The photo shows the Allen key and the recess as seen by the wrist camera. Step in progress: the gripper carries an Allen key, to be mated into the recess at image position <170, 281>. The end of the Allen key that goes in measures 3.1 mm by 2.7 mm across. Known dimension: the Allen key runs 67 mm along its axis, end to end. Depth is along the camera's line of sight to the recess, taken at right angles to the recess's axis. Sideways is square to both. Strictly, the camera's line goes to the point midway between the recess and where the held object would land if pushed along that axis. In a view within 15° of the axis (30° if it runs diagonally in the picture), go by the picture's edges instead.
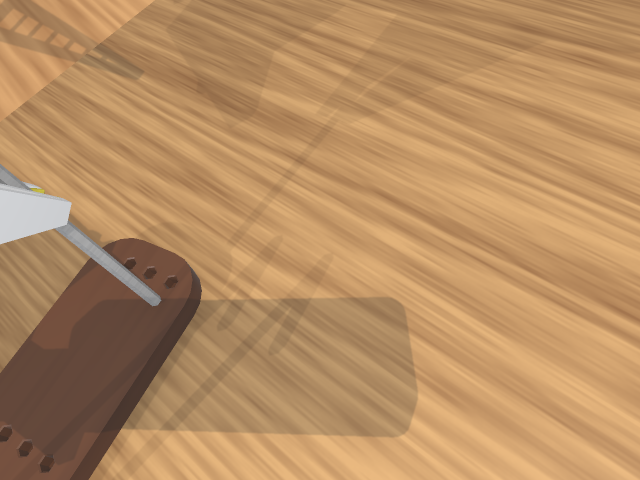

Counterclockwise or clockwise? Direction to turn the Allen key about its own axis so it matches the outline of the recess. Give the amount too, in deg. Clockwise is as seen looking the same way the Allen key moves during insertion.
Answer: 2° counterclockwise

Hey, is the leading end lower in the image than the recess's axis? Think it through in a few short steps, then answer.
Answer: Leading end at (156, 301), recess at (170, 281)
Gap along the axis ≈ 0.4 mm
Pushed straight in, it lands at (157, 302)
Its miss has a component of 23.8 px down in the image
Scale that way ≈ 3.99 px/mm
Offset = 23.8 / 3.99 = 6.0 mm
Answer: yes

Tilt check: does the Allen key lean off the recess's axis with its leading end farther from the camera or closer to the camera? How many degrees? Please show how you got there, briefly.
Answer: Leading end at (156, 301)
30 mm back along its center line: (72, 233)
If it were straight, that would be at (91, 241)
The difference has a component of 20.4 px farther from the camera
At about 3.31 px/mm, that's 20.4 / 3.31 = 6.2 mm
Its back end leans asin(6.2 / 30) = 12° that way, so its leading end points closer to the camera
Answer: 12° closer
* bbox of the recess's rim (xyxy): [164, 276, 177, 287]
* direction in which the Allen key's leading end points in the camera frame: [0.37, 0.58, 0.73]
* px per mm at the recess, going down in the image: 3.9
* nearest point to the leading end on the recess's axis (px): (170, 281)
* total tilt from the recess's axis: 12°
